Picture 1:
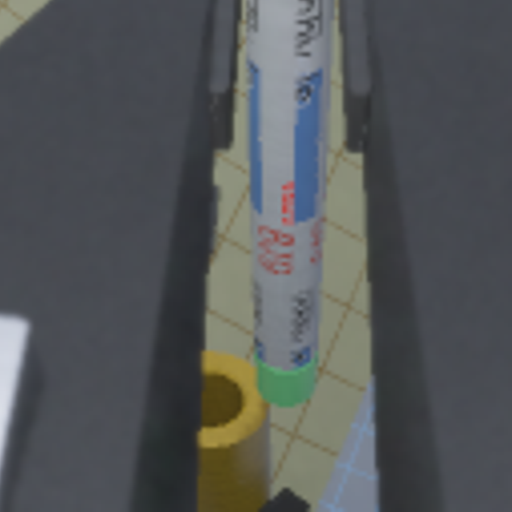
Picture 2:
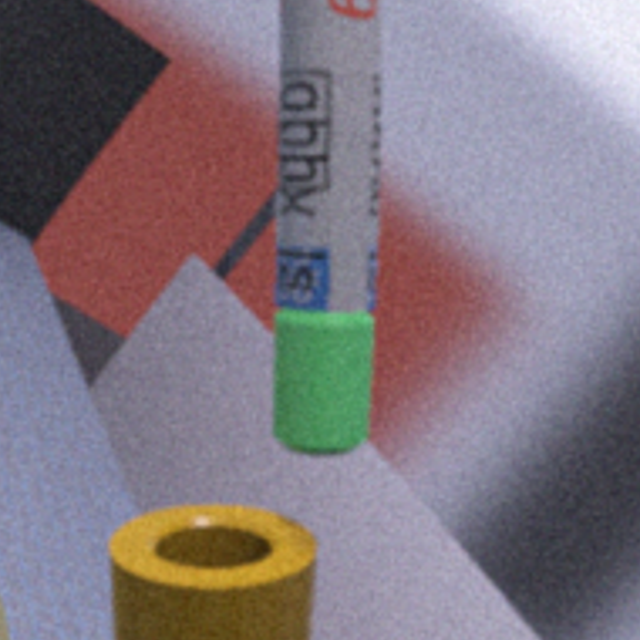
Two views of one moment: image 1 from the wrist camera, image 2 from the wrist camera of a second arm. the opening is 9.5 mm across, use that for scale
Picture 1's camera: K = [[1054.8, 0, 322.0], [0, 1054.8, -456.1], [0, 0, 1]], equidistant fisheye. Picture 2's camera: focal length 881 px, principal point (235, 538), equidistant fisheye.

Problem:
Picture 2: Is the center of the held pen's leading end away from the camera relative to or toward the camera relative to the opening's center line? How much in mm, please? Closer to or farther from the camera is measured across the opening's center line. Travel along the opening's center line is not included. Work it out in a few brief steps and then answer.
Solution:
Picture 2: leading end at (319, 445), opening at (213, 541)
Picture 1: leading end at (286, 386), opening at (209, 397)
Let g be the gap along the axis, d the offset away from picture 2's camera, and s the offset to the right in picture 2
s ≈ 8.5 mm
In picture 2 it looks 8.0 mm out along the axis: 0.92 g + 0.39 d - 0.03 s = 8.0
In picture 1 it looks 10.3 mm across the axis (right is positive): 0.76 d + 0.64 s = 10.3
Solving: g = 6.3 mm, d = 6.4 mm
Answer: Away, 6.4 mm
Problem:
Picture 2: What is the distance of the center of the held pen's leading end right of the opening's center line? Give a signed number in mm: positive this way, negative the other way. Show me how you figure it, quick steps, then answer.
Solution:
Leading end at (319, 445), opening at (213, 541)
Gap along the axis ≈ 6.3 mm
Pushed straight in, it lands at (316, 515)
Its miss has a component of 102.2 px right
Scale that way ≈ 12.03 px/mm
Offset = 102.2 / 12.03 = 8.5 mm
Answer: 8.5
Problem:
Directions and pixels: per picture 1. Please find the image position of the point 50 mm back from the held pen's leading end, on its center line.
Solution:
(288, 164)
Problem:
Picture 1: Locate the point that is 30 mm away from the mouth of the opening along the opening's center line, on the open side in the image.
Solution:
(198, 289)
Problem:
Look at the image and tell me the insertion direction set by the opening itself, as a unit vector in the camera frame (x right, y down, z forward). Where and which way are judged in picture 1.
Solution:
[-0.02, 0.96, 0.27]
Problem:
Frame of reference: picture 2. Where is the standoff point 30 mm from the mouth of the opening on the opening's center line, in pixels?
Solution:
(215, 154)
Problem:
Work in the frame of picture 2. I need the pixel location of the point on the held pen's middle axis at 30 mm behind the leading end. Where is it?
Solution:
(330, 82)
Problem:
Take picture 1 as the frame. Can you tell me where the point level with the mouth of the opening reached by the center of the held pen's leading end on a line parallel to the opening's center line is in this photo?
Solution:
(286, 405)
